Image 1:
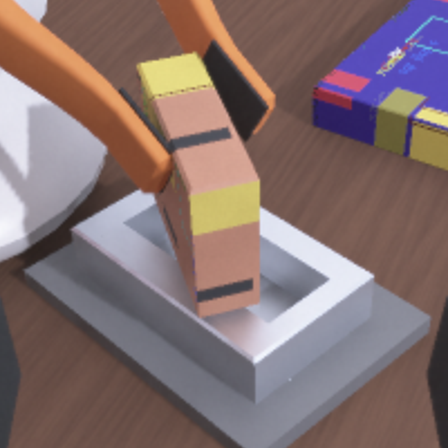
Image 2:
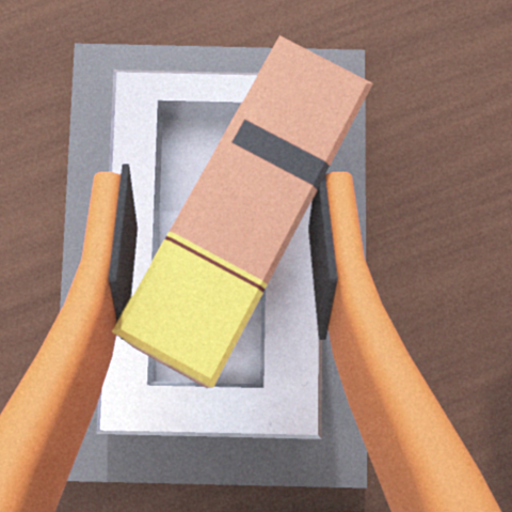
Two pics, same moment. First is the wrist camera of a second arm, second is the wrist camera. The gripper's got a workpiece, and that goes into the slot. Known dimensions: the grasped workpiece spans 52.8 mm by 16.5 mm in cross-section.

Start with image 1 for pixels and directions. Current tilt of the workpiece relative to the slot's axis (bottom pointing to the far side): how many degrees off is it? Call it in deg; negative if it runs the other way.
4

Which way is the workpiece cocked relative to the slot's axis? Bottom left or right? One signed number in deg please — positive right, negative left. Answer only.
-1

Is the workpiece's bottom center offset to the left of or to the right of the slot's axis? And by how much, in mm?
Left, 5.6 mm

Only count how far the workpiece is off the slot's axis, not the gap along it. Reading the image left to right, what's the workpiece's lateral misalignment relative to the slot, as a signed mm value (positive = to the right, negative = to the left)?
-5.6 mm

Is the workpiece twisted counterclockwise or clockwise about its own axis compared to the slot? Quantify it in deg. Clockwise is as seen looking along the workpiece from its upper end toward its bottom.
Clockwise, 27°

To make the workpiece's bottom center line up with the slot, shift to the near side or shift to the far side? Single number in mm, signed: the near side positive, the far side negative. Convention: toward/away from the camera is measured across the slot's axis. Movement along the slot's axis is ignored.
-0.9

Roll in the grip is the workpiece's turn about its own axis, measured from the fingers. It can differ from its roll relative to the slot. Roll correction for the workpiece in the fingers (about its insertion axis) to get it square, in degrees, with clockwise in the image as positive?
-28°
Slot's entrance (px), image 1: (222, 249)
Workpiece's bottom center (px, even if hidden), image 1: (202, 245)
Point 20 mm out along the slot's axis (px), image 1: (219, 191)
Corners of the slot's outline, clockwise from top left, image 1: (122, 222), (183, 186), (330, 279), (268, 323)
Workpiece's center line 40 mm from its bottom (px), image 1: (194, 126)
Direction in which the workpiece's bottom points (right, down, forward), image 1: [0.03, 0.61, 0.79]
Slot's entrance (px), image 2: (209, 240)
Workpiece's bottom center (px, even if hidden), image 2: (232, 252)
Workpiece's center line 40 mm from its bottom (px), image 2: (247, 206)
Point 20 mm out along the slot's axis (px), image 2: (207, 225)
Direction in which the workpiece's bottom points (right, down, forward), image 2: [-0.04, 0.21, 0.98]
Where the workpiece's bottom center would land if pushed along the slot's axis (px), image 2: (232, 254)
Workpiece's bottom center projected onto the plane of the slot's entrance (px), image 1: (203, 253)

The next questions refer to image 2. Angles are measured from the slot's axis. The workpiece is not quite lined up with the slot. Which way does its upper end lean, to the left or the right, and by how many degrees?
To the right, 2°

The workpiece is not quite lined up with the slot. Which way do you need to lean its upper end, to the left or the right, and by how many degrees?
To the left, 2°
